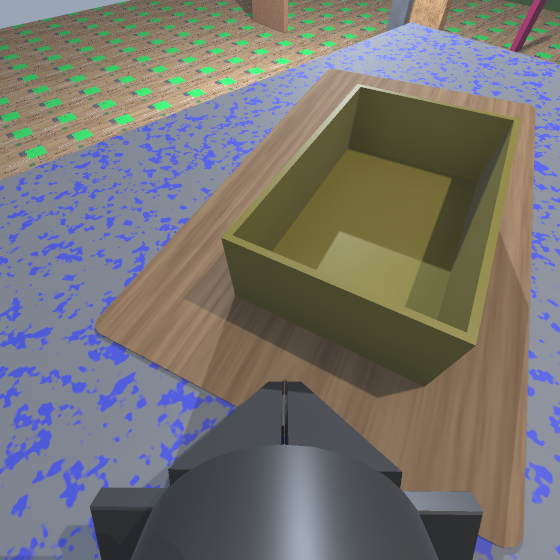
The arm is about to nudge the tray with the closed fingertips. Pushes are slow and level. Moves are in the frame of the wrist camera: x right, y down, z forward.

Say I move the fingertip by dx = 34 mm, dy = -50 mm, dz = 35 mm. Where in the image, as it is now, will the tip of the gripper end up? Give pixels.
(343, 278)

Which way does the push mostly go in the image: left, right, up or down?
up

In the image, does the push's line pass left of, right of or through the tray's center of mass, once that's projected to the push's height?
Through it

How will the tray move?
It slides along with almost no turn.

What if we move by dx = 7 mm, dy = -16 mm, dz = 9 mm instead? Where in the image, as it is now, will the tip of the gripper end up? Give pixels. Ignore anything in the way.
(299, 349)

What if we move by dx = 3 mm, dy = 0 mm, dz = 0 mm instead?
(290, 388)

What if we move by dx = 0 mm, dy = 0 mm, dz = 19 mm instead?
(284, 375)
